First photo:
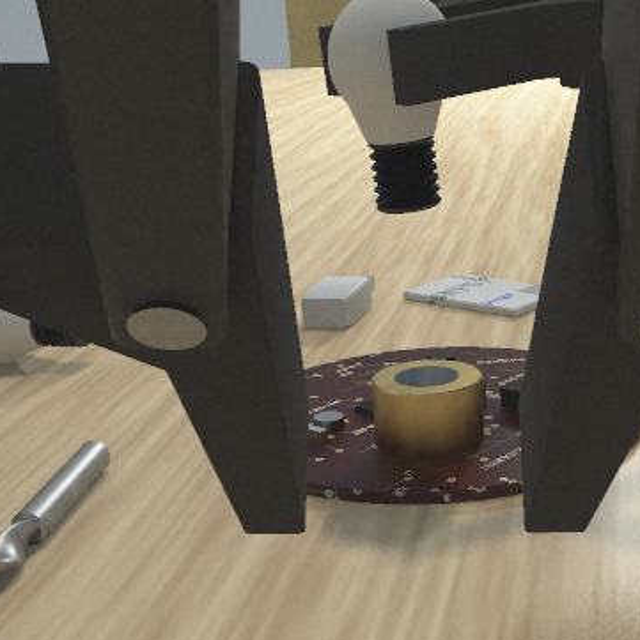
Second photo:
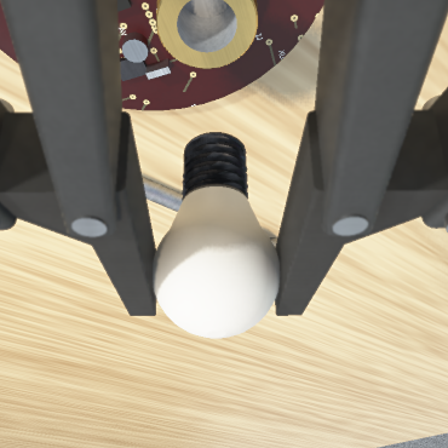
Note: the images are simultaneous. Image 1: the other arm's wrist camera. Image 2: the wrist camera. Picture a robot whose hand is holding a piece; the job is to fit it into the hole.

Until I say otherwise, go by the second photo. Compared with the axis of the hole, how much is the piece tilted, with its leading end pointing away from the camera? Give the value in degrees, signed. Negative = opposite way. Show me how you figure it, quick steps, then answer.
Leading end at (214, 152)
30 mm back along its center line: (216, 276)
If it were straight, that would be at (215, 270)
The difference has a component of 6.0 px farther from the camera
At about 2.68 px/mm, that's 6.0 / 2.68 = 2.2 mm
Its back end leans asin(2.2 / 30) = 4° that way, so its leading end points closer to the camera
Final answer: -4
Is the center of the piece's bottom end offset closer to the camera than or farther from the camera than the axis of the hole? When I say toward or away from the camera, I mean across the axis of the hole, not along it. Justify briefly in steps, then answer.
The second photo: leading end at (214, 152), hole at (206, 25)
The first photo: leading end at (408, 206), hole at (426, 376)
Let g be the gap along the axis, d the offset away from the second photo's camera, and s the offset to the right in the second photo
s ≈ 1.7 mm
In the second photo it looks 24.1 mm out along the axis: 0.57 g + 0.82 d - 0.01 s = 24.1
In the first photo it looks 35.4 mm out along the axis: 0.95 g - 0.15 d - 0.27 s = 35.4
Solving: g = 38.2 mm, d = 2.9 mm
Final answer: farther
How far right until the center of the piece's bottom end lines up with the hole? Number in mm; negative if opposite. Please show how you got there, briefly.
Leading end at (214, 152), hole at (206, 25)
Gap along the axis ≈ 38.2 mm
Pushed straight in, it lands at (213, 36)
Its miss has a component of 6.7 px right
Scale that way ≈ 4.04 px/mm
Offset = 6.7 / 4.04 = 1.7 mm
Final answer: -1.7
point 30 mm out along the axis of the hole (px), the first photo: (419, 242)
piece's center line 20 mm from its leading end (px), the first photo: (397, 106)
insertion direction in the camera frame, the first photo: [0.06, 0.90, 0.43]
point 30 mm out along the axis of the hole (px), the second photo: (206, 114)
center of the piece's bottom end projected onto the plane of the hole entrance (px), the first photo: (418, 380)
